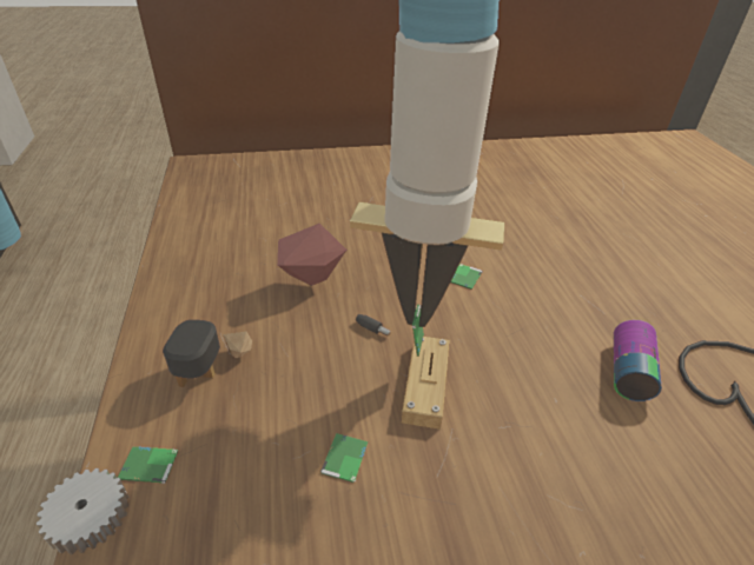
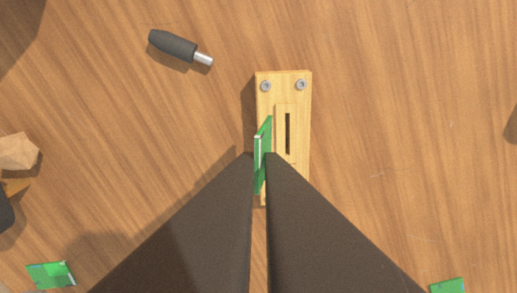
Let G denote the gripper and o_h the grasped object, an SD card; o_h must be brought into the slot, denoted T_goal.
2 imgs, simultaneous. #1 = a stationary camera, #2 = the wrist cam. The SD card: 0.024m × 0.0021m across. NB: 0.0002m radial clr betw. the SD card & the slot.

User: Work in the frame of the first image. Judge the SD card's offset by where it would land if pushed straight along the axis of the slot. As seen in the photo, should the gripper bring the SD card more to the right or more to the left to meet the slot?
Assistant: It should bring it more to the right.

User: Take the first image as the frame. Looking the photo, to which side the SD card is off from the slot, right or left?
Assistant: Left

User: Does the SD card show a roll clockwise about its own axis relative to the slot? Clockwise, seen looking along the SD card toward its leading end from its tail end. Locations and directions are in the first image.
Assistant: Yes

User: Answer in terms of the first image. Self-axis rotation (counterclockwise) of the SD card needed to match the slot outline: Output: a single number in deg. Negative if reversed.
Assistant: 3

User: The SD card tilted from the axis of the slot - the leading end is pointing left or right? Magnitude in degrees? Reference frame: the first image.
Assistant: Right, 11°

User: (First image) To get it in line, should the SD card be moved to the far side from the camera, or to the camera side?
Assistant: To the camera side, 3.4 mm.

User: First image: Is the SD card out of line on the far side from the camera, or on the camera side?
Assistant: On the far side from the camera, 3.4 mm.
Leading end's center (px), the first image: [420, 345]
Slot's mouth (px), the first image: [431, 363]
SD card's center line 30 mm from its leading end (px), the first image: [416, 316]
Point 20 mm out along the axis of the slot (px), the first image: [433, 346]
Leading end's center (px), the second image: [269, 138]
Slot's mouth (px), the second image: [287, 134]
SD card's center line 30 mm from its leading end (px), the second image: [257, 164]
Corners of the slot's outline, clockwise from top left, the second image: [285, 112], [289, 112], [289, 155], [285, 155]
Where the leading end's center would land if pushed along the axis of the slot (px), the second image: [268, 129]
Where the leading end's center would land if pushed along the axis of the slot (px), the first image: [418, 358]
